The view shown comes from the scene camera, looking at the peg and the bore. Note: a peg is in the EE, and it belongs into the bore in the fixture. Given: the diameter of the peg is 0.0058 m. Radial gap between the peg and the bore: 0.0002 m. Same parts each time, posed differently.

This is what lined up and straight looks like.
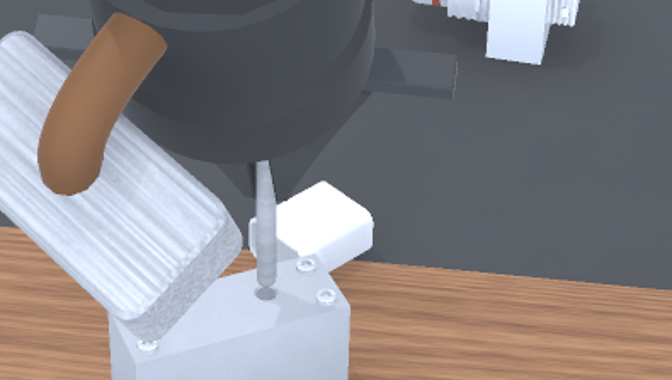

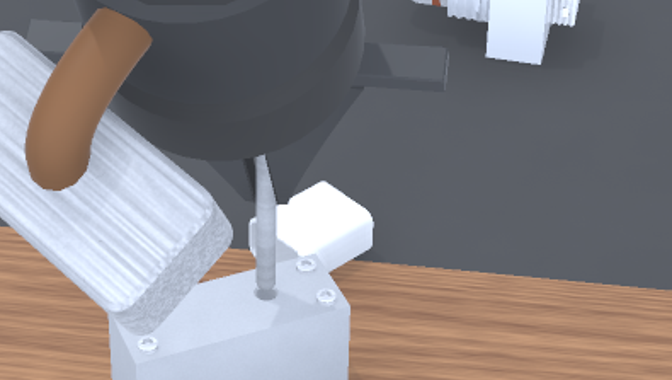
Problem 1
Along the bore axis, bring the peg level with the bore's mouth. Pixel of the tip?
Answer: (265,292)
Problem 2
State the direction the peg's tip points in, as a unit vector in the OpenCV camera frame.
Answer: [0.00, 0.85, 0.53]
